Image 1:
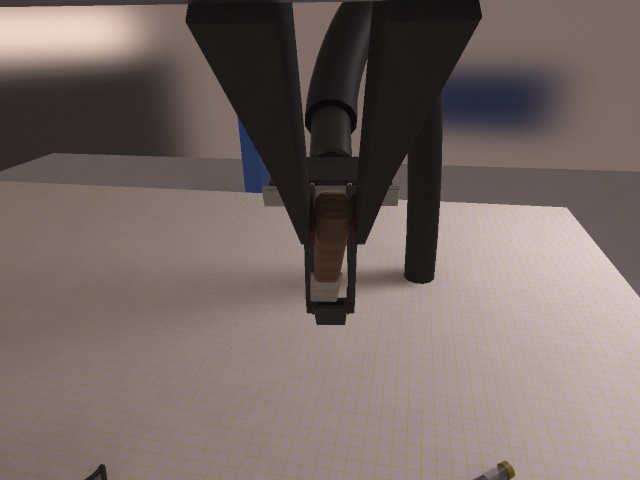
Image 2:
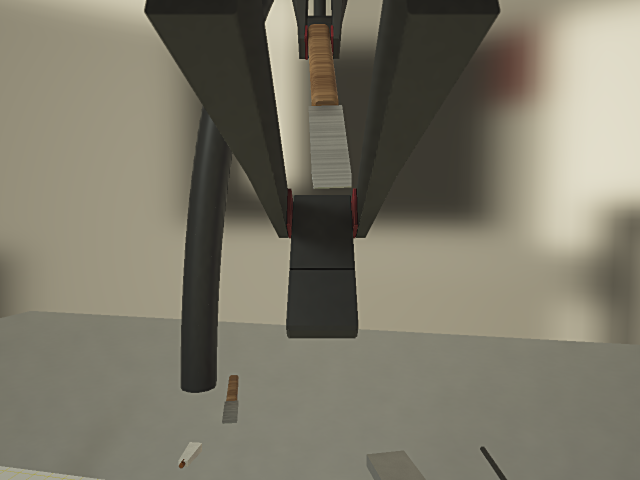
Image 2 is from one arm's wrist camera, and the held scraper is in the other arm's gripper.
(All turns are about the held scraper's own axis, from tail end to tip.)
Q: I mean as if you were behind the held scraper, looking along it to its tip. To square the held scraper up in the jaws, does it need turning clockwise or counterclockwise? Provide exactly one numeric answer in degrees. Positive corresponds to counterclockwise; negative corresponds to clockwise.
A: 0
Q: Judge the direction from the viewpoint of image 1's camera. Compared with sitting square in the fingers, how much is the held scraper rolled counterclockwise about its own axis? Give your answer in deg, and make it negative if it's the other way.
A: 0
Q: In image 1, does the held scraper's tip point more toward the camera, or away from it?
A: away
